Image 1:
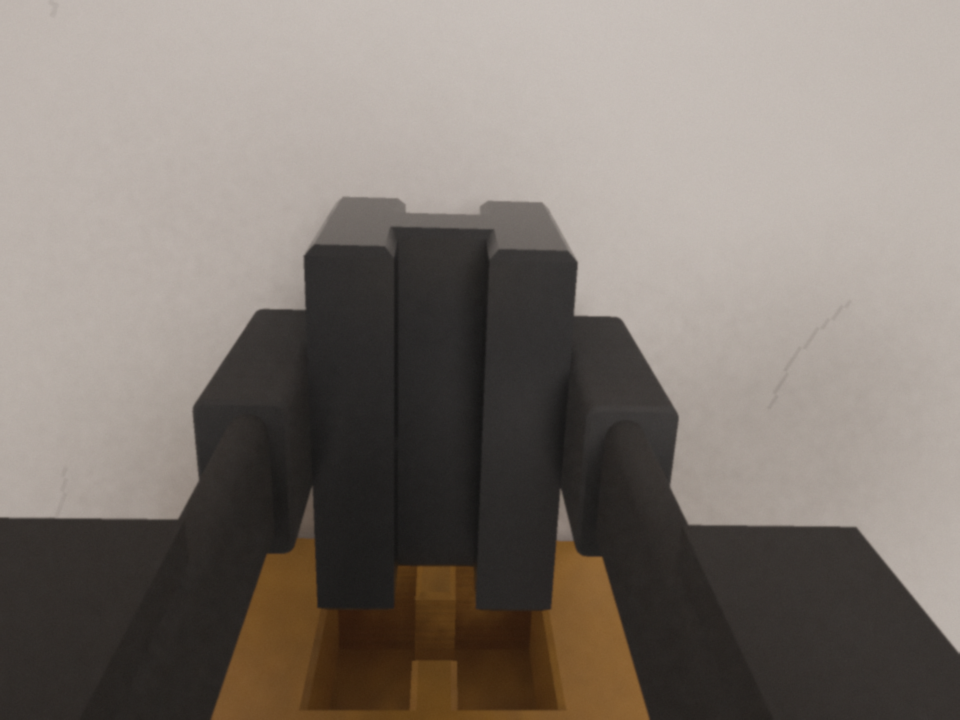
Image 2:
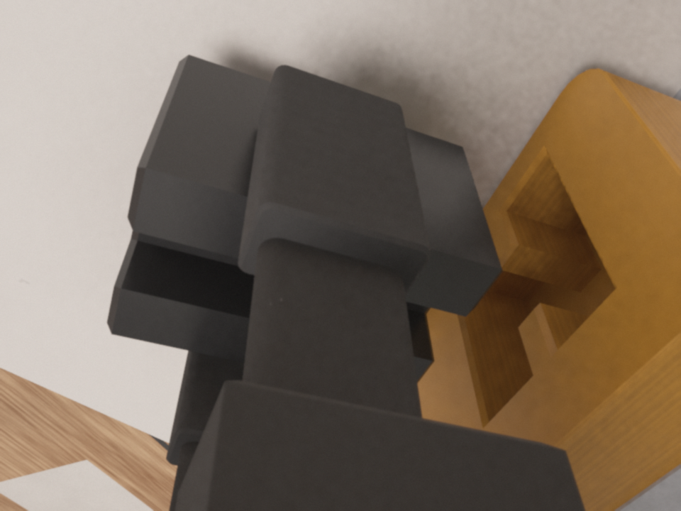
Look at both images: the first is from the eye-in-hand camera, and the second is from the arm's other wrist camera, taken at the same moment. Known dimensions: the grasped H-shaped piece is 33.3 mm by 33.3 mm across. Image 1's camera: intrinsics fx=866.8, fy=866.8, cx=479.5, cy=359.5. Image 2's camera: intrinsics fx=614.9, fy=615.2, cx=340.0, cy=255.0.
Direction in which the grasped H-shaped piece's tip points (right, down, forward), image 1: [-0.03, 0.93, 0.36]
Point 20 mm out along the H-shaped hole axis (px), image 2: (420, 257)
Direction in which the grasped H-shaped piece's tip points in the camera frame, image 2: [0.93, 0.25, 0.26]
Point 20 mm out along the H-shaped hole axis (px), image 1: (437, 522)
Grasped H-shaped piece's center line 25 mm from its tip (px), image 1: (438, 407)
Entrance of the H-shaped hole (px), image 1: (435, 624)
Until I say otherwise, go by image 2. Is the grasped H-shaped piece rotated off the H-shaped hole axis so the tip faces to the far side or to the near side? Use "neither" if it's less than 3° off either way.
neither
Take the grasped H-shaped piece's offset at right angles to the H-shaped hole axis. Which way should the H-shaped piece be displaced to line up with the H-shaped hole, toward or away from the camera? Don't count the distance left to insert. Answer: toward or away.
away
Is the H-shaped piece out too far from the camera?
No
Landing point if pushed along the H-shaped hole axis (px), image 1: (434, 632)
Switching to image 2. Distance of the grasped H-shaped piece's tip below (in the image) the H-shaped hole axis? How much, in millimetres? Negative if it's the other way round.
1.4
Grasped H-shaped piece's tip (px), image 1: (436, 549)
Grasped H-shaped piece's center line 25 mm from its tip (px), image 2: (310, 235)
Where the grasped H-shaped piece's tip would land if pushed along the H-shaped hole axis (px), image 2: (516, 292)
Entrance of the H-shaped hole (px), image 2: (514, 283)
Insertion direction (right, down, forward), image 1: [-0.03, 0.93, 0.36]
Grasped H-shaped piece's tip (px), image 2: (440, 271)
